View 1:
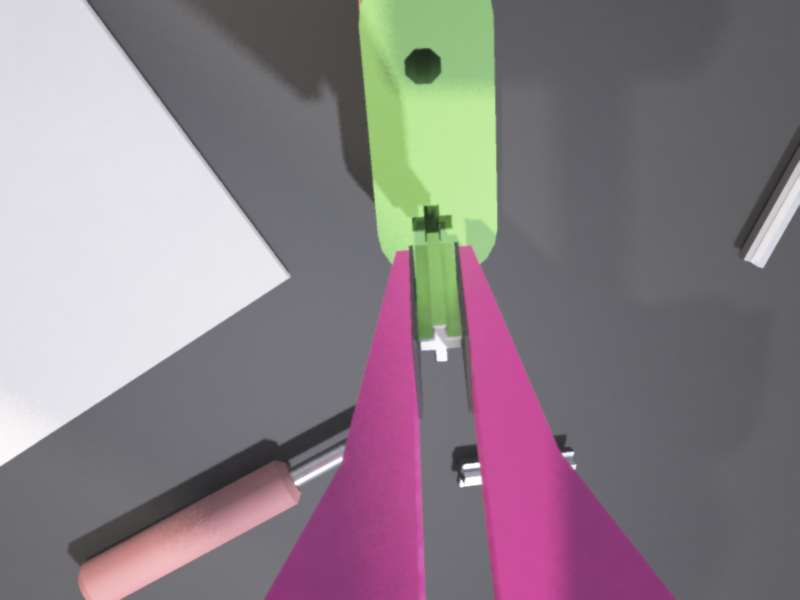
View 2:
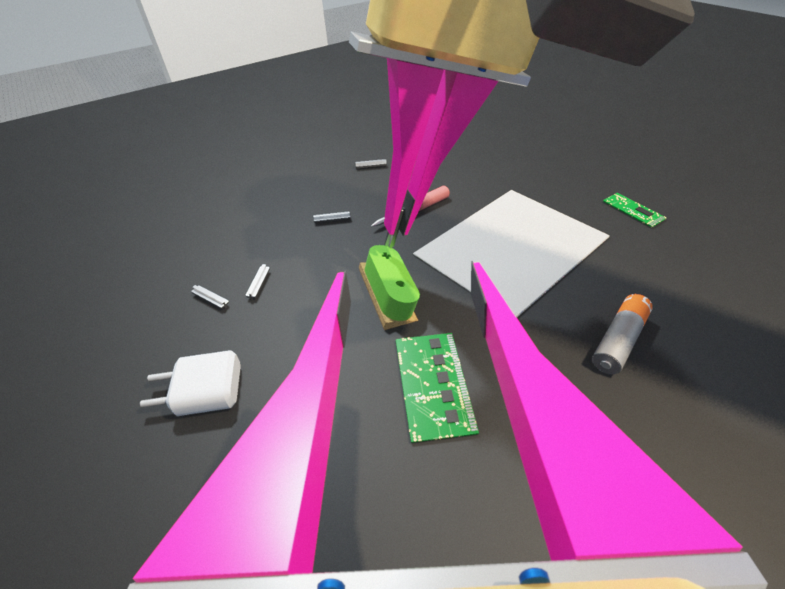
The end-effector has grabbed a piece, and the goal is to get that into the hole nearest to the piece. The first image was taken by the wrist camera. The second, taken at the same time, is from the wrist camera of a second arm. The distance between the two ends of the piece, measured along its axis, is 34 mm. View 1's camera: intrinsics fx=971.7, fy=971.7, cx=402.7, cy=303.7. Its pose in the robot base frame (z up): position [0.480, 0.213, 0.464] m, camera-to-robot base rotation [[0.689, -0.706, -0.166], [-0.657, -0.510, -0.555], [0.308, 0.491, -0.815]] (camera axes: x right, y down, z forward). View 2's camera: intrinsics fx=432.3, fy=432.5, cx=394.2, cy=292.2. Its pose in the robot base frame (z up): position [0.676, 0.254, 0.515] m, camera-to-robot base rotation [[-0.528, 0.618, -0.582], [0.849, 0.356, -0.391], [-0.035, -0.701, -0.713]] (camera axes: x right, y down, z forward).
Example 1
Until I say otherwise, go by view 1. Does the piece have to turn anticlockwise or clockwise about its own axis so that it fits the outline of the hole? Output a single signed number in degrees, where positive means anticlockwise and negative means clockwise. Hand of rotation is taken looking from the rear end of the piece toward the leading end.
-1
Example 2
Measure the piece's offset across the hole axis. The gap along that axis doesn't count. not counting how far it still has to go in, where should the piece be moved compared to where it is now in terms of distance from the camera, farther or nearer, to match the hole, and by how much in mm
nearer, 1.1 mm
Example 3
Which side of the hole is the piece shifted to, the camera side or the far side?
The far side, 1.1 mm.
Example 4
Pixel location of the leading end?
[433, 248]
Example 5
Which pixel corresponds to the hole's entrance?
[431, 223]
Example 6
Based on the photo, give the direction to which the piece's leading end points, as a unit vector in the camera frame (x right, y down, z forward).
[-0.01, -0.53, 0.85]
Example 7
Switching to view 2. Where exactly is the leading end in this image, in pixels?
[388, 245]
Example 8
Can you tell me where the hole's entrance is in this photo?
[386, 255]
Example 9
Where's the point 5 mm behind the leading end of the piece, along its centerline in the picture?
[390, 240]
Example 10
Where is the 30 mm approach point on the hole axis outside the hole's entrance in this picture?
[396, 223]
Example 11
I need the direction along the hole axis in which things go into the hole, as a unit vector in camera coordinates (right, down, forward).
[-0.25, 0.74, 0.62]
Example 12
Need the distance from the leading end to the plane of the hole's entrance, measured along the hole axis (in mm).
8.9 mm
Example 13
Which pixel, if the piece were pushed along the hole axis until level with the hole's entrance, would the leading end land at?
[386, 254]
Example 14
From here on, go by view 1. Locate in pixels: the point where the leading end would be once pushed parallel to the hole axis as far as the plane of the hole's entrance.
[432, 227]
